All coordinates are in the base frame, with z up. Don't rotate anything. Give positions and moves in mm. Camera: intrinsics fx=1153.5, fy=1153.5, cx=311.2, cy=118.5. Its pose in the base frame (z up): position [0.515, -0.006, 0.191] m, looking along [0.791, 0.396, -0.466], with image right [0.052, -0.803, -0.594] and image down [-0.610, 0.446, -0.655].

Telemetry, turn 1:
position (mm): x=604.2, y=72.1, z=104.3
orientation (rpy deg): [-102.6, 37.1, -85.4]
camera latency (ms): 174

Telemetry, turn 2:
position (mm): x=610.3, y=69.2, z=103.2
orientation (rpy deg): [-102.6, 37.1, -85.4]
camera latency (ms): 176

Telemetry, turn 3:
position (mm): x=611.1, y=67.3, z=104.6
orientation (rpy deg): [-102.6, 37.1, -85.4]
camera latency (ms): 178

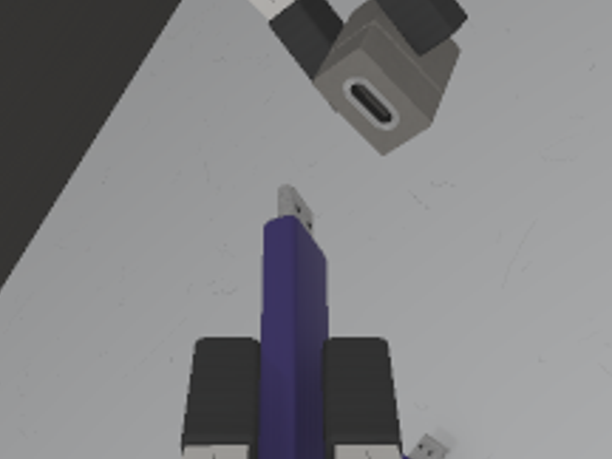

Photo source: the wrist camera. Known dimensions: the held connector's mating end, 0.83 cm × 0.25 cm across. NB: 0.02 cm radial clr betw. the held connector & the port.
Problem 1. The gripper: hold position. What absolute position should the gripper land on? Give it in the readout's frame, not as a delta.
x=611.1, y=67.3, z=104.6
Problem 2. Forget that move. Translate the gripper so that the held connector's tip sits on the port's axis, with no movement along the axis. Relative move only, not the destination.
x=-0.9, y=-2.1, z=-2.8
